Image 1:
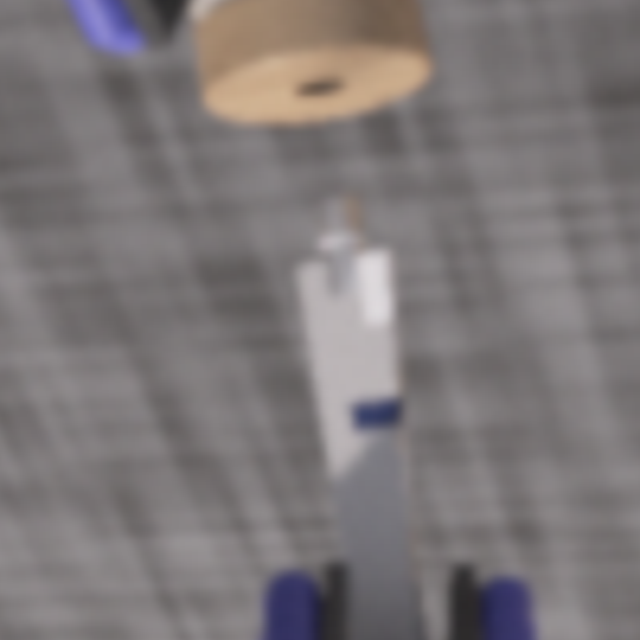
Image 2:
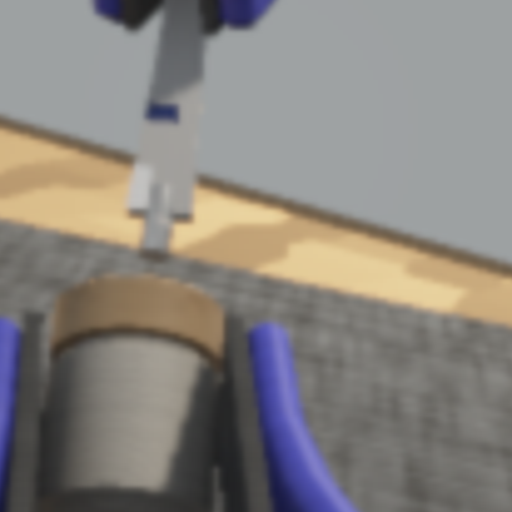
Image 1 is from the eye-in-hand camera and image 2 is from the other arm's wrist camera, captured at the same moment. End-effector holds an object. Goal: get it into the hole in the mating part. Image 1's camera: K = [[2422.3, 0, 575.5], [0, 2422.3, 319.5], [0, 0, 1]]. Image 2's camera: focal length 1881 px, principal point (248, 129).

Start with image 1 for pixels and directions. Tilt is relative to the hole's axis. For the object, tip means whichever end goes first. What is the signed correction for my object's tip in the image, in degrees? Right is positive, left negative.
-3°
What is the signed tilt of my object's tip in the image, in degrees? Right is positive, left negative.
3°
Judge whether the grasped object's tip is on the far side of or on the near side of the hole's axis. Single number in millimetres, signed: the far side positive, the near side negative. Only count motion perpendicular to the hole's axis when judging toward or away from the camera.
4
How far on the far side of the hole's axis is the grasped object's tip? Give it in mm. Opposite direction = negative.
4
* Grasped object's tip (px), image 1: (338, 200)
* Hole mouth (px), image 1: (319, 88)
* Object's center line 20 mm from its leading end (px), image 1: (367, 453)
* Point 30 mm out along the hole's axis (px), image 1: (383, 468)
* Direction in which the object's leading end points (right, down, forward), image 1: [-0.13, -0.98, 0.16]
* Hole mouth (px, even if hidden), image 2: (139, 311)
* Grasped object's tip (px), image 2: (154, 255)
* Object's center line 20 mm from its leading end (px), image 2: (175, 97)
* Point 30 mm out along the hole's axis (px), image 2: (158, 66)
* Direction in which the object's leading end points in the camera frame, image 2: [-0.09, 0.85, -0.51]
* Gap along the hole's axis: 8 mm
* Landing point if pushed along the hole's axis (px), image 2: (148, 325)
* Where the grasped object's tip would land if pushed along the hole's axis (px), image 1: (321, 100)
